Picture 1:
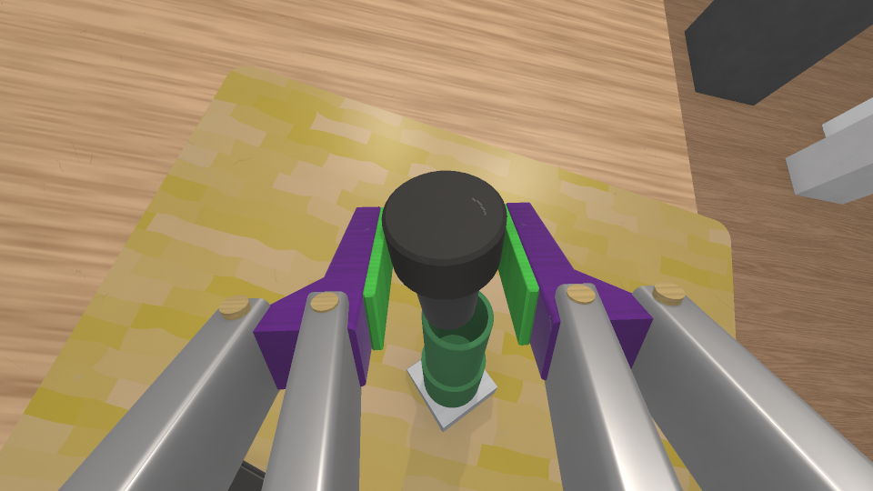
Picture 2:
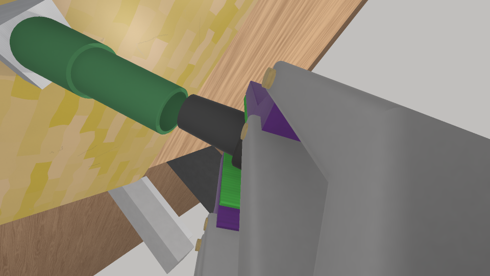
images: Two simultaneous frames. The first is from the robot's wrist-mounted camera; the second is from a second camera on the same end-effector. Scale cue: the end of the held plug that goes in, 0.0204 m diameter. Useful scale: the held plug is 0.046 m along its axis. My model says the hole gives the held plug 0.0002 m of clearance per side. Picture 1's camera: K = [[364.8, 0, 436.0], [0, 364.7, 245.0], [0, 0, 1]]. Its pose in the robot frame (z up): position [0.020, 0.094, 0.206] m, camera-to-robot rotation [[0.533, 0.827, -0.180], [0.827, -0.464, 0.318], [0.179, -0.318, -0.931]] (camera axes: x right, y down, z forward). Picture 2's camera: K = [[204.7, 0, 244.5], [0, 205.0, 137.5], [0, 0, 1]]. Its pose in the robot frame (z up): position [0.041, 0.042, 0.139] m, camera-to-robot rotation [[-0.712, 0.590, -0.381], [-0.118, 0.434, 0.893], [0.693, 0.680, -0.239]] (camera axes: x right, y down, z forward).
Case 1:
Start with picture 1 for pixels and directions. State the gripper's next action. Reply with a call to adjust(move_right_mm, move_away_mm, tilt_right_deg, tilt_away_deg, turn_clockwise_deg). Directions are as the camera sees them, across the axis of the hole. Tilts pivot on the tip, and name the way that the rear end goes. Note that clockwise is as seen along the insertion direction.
adjust(3.3, -0.4, 3, -1, 0)
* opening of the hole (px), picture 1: (457, 314)
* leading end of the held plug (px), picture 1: (448, 304)
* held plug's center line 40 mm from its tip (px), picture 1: (444, 226)
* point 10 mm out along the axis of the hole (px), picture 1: (458, 301)
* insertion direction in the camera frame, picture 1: [0.01, 0.57, 0.82]
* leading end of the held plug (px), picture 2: (187, 111)
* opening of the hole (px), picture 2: (174, 111)
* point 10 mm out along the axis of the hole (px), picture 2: (192, 121)
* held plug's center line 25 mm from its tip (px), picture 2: (235, 132)
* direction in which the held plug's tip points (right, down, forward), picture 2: [-0.91, -0.40, 0.10]
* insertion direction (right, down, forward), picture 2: [-0.89, -0.45, 0.10]
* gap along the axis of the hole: 7 mm
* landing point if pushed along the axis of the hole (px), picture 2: (176, 105)
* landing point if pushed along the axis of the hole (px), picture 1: (448, 312)
